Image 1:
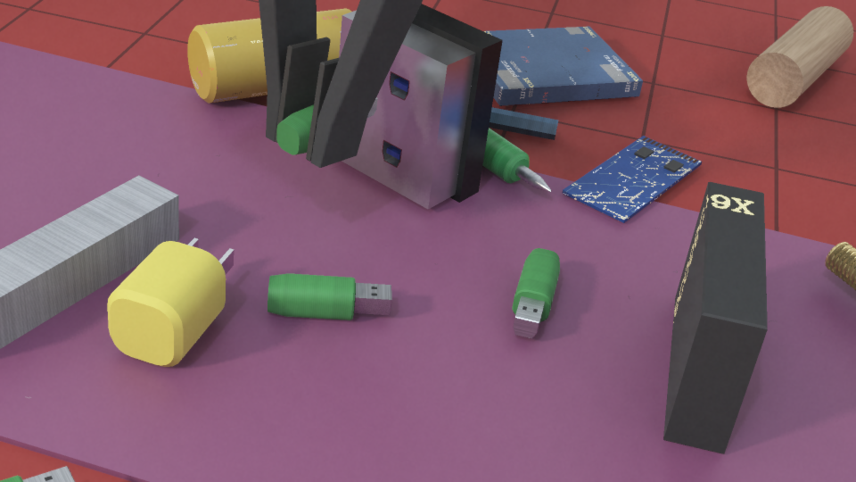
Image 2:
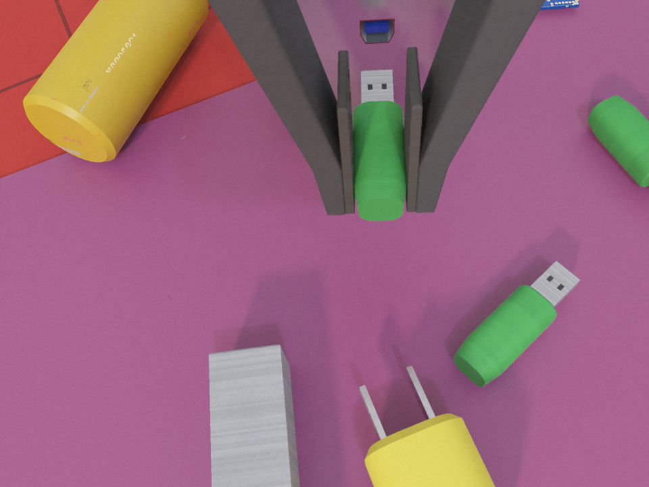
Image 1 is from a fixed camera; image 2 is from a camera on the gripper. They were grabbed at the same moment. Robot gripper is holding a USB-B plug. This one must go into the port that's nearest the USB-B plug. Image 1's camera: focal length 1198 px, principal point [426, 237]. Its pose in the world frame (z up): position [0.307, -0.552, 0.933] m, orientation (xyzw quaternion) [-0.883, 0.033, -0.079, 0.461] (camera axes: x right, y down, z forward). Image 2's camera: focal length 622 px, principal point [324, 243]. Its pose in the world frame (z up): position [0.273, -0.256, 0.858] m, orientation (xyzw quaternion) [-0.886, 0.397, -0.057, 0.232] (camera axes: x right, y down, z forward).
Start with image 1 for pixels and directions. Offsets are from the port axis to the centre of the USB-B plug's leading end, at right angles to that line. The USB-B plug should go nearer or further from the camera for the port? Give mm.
Nearer, 1.5 mm.
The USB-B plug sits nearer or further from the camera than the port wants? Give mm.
Further, 1.5 mm.
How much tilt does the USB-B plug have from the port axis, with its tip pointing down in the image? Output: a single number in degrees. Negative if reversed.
0
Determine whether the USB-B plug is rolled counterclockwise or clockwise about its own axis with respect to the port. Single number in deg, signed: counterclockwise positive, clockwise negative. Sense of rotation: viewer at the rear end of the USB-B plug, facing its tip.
0
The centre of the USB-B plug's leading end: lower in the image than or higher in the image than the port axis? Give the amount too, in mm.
1.0 mm lower
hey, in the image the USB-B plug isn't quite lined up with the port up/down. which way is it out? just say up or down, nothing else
down
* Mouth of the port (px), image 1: [398, 86]
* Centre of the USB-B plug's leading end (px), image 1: [368, 102]
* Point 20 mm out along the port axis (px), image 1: [361, 103]
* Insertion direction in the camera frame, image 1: [0.64, -0.37, 0.67]
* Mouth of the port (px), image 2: [377, 31]
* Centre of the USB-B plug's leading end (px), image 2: [376, 79]
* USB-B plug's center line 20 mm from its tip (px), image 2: [378, 141]
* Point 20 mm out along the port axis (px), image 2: [379, 89]
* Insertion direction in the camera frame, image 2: [0.01, -0.89, 0.46]
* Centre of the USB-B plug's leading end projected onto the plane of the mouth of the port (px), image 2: [375, 36]
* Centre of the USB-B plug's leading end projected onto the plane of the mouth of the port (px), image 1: [397, 90]
